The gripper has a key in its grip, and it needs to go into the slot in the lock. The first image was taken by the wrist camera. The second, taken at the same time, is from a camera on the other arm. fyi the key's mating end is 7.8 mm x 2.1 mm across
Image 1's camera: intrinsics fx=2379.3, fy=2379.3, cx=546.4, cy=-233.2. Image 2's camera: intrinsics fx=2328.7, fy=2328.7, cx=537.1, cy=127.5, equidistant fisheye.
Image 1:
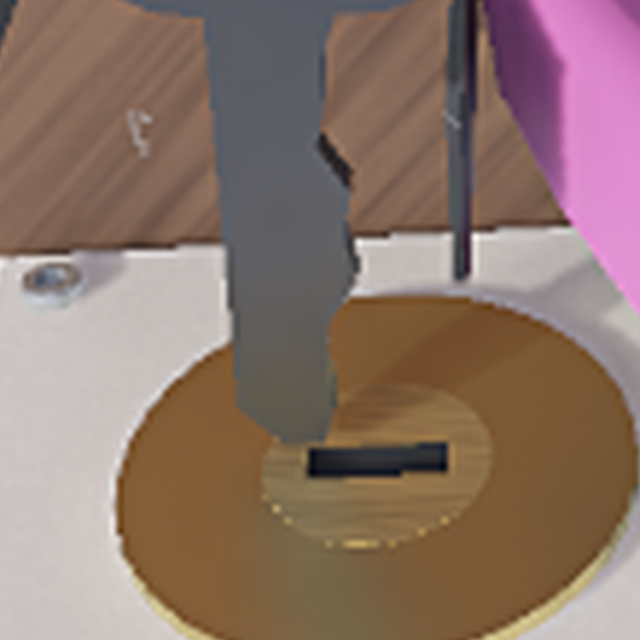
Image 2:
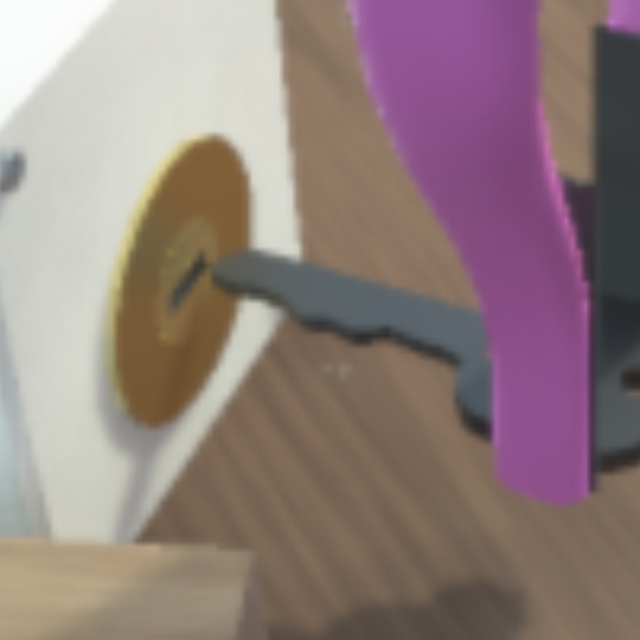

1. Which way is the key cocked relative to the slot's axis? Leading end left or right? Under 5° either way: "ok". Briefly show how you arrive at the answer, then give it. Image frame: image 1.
Leading end at (306, 433)
30 mm back along its center line: (276, 12)
If it were straight, that would be at (248, 13)
The difference has a component of 28.6 px right
At about 18.34 px/mm, that's 28.6 / 18.34 = 1.6 mm
Its tail end leans asin(1.6 / 30) = 3° that way, so its leading end points left
=> ok

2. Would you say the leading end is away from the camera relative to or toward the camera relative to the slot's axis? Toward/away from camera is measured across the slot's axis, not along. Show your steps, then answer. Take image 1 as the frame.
Image 1: leading end at (306, 433), slot at (377, 461)
Image 2: leading end at (215, 270), slot at (187, 282)
Let g be the gap along the axis, d the offset away from image 1's camera, and s the offset to the right in image 1
s ≈ -4.0 mm
In image 1 it looks 2.2 mm out along the axis: 0.74 g + 0.67 d + 0.01 s = 2.2
In image 2 it looks -1.9 mm across the axis (down is positive): 0.58 d + 0.81 s = -1.9
Solving: g = 0.9 mm, d = 2.3 mm
=> away

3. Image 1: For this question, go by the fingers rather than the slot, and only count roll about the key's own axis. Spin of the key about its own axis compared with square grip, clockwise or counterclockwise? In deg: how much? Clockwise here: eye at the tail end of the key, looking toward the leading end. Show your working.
Across its leading end, its midline runs from (287, 434) to (326, 433)
Square in the fingers, that would run from (287, 434) to (326, 433)
So it's rolled about 0°
=> 0°

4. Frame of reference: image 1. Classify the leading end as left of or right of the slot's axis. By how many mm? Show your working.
Leading end at (306, 433), slot at (377, 461)
Gap along the axis ≈ 1.1 mm
Pushed straight in, it lands at (308, 447)
Its miss has a component of 66.3 px left
Scale that way ≈ 16.68 px/mm
Offset = 66.3 / 16.68 = 4.0 mm
=> left, 4.0 mm
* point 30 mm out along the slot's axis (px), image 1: (325, 40)
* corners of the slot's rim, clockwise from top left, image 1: (308, 449), (448, 441), (446, 473), (305, 481)
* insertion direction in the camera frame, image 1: [0.06, 0.89, 0.44]
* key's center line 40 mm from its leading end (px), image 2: (563, 370)
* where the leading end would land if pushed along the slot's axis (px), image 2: (206, 268)

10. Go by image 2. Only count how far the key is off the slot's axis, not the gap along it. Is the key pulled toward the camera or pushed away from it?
pushed

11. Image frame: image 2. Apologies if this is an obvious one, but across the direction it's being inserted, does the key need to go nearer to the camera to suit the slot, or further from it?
nearer
